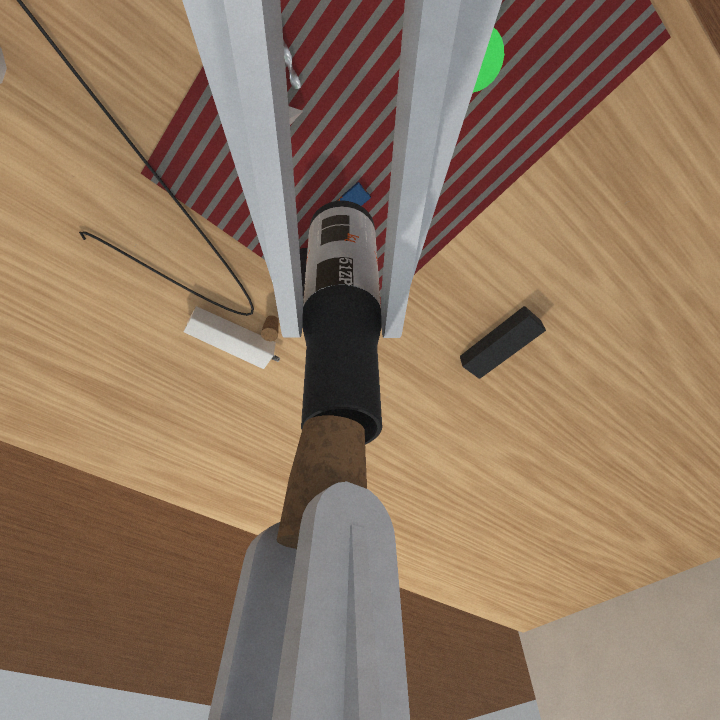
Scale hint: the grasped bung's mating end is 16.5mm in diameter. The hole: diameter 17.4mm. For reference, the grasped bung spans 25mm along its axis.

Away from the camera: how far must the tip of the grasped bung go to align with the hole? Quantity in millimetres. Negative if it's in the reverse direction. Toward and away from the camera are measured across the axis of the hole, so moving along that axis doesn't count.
+7.9
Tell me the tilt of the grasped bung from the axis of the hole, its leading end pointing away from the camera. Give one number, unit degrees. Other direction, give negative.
-8
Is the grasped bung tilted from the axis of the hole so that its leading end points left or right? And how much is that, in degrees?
right, 5°
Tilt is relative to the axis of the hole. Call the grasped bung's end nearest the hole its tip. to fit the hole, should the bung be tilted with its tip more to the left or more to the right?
left
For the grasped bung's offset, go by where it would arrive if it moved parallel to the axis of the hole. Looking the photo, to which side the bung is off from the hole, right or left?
Left
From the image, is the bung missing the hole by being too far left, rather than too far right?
Yes
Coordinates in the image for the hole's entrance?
[341, 429]
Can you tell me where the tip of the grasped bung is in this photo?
[334, 429]
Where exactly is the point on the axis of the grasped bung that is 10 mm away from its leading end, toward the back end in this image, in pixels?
[329, 472]
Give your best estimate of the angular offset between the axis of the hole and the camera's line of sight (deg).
58°
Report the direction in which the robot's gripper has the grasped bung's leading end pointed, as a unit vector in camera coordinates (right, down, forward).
[0.07, -0.84, 0.54]
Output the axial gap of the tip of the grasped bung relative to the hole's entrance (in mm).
4.9 mm
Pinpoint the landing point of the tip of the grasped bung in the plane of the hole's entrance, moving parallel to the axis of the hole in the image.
[334, 410]
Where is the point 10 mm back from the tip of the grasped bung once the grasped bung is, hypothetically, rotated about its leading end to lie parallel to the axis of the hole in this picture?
[333, 469]
